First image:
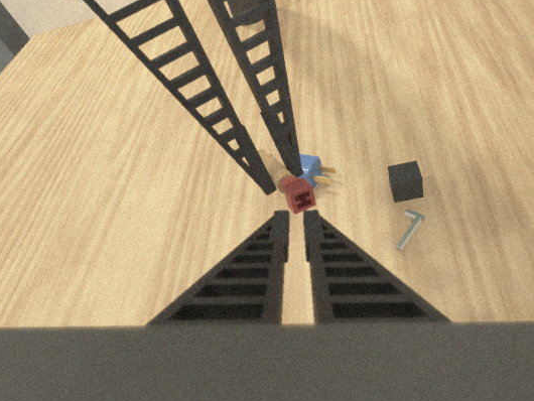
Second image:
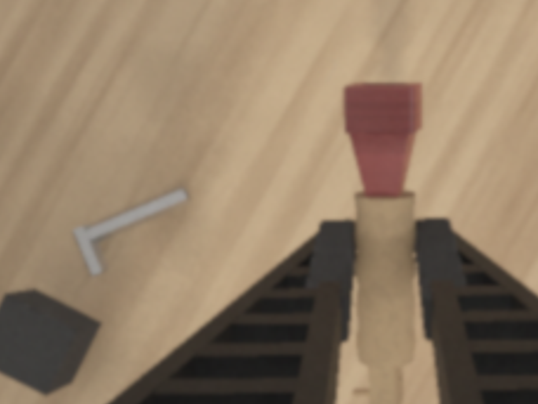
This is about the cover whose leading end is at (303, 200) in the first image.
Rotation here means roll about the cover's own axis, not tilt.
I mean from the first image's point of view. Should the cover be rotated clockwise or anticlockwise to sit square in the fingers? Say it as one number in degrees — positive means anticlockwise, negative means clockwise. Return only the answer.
9
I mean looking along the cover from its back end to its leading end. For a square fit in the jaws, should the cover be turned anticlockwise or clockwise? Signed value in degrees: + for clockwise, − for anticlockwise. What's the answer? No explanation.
9
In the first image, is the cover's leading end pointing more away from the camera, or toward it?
Toward
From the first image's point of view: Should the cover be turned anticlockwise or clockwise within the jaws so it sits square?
Anticlockwise
